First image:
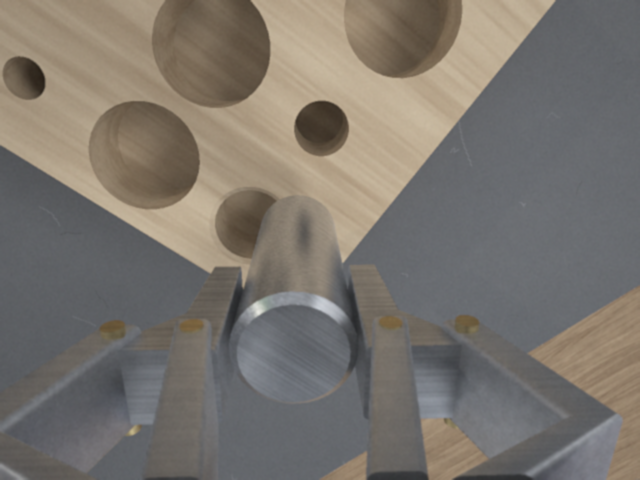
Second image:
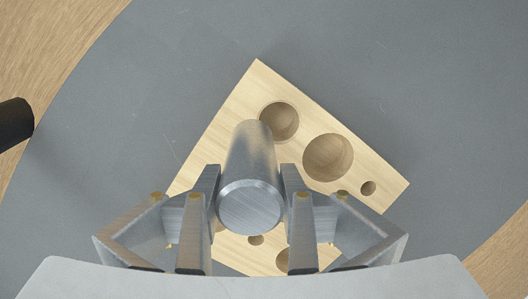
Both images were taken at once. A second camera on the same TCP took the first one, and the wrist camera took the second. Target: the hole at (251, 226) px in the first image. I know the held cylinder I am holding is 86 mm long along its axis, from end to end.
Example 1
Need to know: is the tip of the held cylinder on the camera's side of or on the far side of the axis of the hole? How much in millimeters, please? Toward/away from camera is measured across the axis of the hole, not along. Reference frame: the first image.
9 mm to the camera's side

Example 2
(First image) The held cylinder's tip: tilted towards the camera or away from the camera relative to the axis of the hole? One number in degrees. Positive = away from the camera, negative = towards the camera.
+1

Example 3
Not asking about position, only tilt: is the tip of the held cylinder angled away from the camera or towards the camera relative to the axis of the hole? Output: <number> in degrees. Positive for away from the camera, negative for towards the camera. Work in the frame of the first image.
+1
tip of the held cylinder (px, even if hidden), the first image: (298,229)
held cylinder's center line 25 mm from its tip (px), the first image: (297,252)
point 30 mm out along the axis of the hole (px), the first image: (242,254)
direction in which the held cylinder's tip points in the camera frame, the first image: [-0.03, -0.33, 0.94]
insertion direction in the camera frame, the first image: [-0.03, -0.36, 0.93]
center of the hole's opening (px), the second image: (279,122)
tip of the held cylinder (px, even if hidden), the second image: (252,137)
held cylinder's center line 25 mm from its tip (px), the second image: (251,152)
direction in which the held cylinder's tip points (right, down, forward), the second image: [-0.03, -0.38, 0.92]
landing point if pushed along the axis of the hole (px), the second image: (252,129)
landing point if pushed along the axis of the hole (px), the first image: (298,214)

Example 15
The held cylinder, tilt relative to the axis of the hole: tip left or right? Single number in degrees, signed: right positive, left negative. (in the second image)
0
